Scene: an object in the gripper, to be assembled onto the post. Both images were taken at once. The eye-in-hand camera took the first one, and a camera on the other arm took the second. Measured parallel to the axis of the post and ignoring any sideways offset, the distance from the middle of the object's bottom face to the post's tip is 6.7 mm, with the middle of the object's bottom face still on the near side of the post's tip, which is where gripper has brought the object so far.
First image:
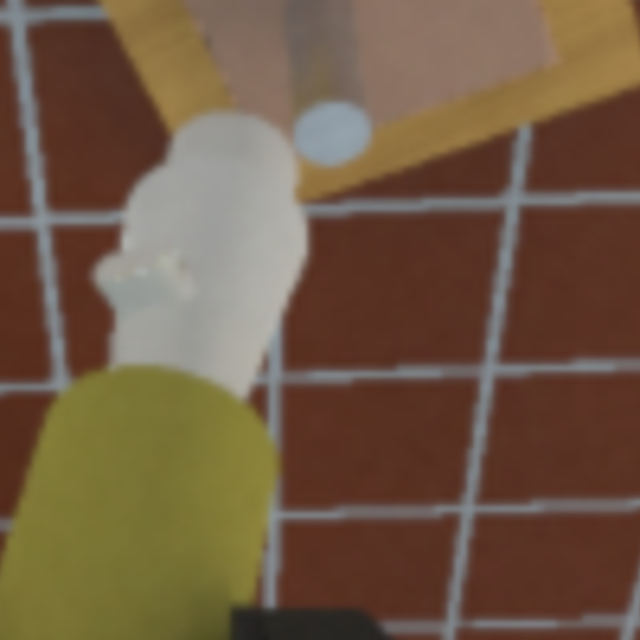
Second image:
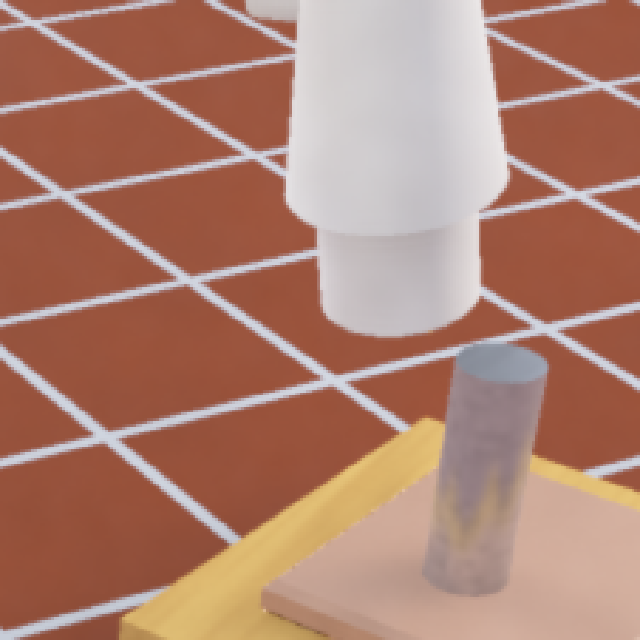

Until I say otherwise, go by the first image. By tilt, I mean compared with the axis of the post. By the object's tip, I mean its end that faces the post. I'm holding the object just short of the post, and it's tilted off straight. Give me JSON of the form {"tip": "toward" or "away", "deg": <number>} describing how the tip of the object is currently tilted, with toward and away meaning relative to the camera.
{"tip": "away", "deg": 2.4}
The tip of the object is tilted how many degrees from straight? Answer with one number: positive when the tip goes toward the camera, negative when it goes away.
-2.4°
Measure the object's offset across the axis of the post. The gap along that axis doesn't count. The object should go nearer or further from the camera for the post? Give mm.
Further, 2.8 mm.
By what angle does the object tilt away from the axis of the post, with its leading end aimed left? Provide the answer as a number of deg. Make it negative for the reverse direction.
-10.6
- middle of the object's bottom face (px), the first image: [232, 165]
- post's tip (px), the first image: [332, 134]
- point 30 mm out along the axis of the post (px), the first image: [355, 352]
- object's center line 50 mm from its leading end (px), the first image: [130, 570]
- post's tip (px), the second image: [501, 362]
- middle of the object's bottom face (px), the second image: [400, 298]
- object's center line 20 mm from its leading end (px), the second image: [390, 57]
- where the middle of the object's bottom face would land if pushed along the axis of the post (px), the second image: [389, 376]
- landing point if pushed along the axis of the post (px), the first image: [230, 120]
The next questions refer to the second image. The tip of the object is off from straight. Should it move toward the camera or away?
toward
